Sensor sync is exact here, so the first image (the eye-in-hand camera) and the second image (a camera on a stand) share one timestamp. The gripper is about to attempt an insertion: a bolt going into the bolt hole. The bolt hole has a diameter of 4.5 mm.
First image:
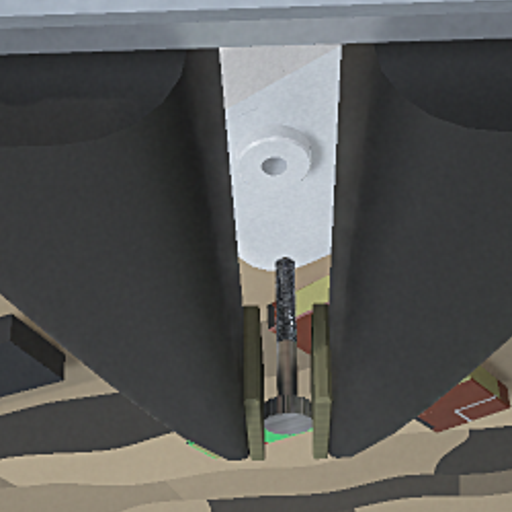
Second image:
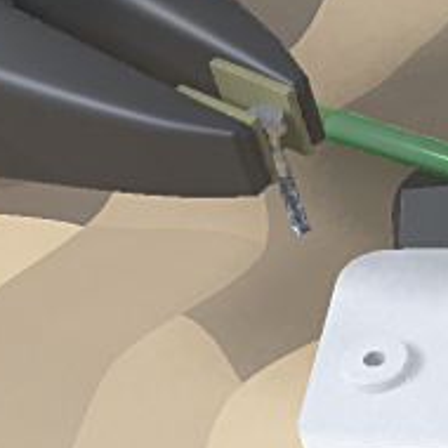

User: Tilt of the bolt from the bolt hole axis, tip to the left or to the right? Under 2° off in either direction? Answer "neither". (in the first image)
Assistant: Right
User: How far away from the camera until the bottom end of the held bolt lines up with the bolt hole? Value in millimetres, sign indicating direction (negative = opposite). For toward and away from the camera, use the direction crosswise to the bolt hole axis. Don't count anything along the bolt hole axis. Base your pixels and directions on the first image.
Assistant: 9.9
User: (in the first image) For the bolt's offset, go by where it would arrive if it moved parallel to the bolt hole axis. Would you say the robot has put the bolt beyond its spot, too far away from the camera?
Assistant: No
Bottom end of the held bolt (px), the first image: [284, 262]
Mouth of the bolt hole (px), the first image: [274, 166]
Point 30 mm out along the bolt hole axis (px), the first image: [285, 317]
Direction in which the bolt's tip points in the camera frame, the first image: [-0.01, -0.92, 0.40]
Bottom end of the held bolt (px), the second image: [302, 231]
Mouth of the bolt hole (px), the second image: [374, 358]
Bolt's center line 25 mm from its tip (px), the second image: [264, 120]
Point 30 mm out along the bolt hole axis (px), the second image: [339, 236]
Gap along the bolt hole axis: 26.9 mm
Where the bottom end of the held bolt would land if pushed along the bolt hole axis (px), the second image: [336, 340]
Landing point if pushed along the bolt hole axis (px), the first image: [273, 122]
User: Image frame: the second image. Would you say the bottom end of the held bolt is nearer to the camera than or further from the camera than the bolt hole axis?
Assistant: Further
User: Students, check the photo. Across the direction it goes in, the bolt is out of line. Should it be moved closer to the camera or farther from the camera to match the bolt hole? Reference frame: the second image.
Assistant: Closer
